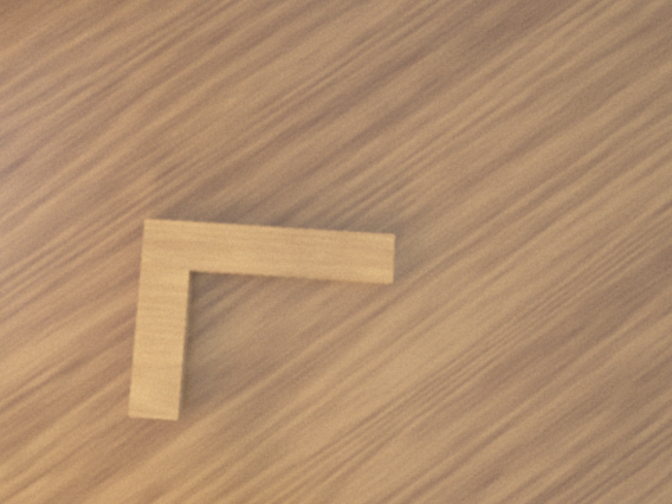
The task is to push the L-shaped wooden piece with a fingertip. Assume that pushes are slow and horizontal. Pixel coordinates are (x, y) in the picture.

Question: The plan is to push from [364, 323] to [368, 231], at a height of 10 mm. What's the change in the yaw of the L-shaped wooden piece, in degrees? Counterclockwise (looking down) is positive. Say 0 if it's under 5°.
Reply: 21
